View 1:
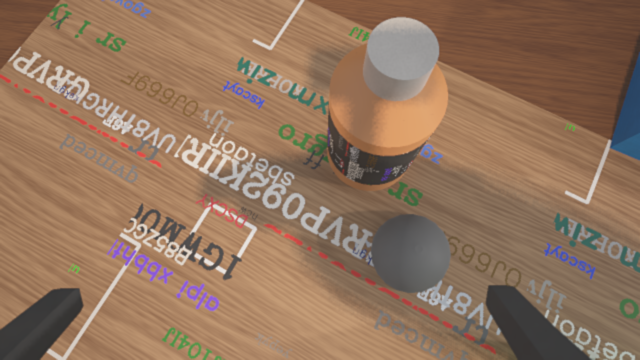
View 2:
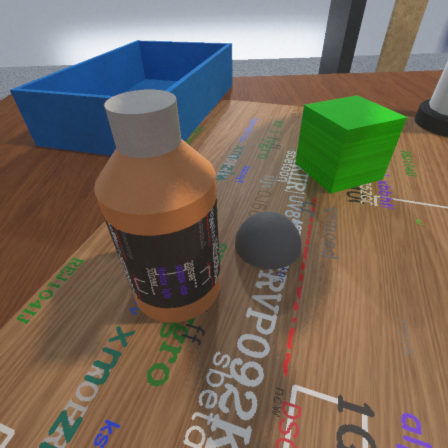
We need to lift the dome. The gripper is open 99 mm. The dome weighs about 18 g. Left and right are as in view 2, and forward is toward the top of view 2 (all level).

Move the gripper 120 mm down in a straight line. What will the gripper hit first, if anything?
Nothing
